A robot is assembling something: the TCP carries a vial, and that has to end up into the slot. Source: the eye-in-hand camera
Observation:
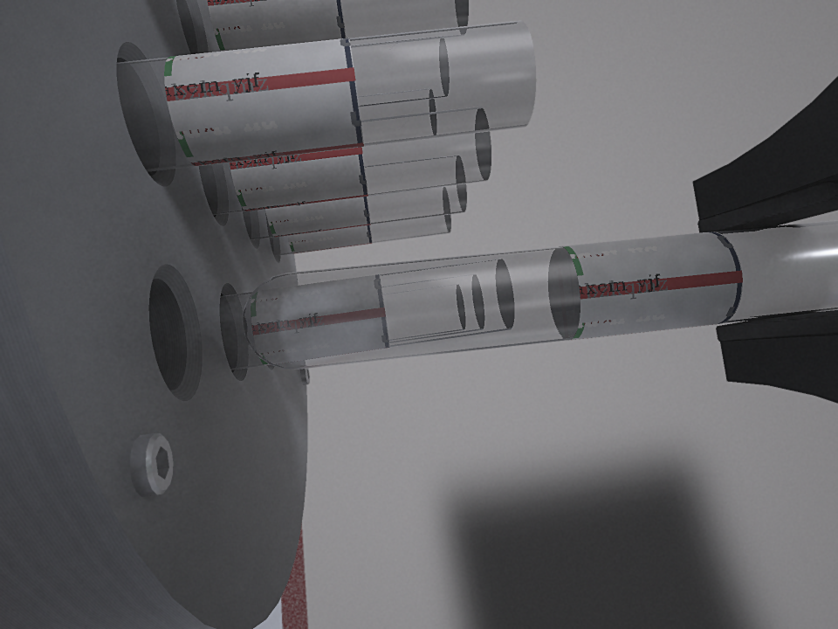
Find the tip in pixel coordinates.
[244, 326]

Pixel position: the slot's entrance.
[178, 332]

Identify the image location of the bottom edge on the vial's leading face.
[245, 335]

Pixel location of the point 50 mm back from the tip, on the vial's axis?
[589, 290]

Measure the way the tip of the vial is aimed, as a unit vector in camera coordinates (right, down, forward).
[-0.99, 0.10, -0.07]

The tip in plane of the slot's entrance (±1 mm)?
No

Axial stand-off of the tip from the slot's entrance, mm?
8 mm

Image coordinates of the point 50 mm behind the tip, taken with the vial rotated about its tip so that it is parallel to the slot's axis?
[587, 278]

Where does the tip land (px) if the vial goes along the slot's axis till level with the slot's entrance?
[190, 333]

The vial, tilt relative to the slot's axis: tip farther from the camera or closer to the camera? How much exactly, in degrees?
0°

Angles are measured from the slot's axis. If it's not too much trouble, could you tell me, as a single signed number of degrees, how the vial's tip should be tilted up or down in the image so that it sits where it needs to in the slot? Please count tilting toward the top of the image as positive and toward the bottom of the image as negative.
-2°

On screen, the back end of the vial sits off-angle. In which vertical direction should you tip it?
Up

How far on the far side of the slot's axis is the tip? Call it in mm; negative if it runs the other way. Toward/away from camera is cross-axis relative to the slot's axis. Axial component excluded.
4
